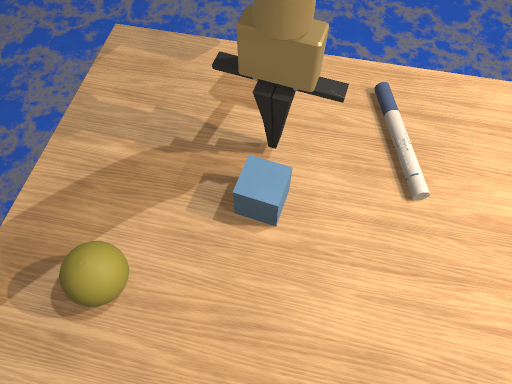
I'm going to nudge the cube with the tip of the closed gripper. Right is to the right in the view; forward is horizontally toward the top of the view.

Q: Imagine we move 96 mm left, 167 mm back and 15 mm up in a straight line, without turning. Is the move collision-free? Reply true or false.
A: false
